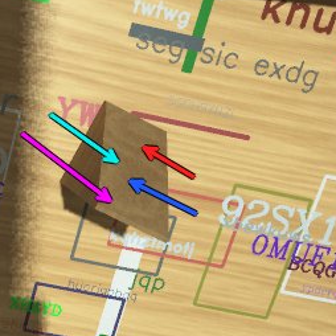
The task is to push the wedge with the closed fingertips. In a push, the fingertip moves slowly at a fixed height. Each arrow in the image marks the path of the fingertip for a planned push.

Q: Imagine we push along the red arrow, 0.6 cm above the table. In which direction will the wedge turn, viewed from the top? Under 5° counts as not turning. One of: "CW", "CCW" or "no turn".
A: CCW
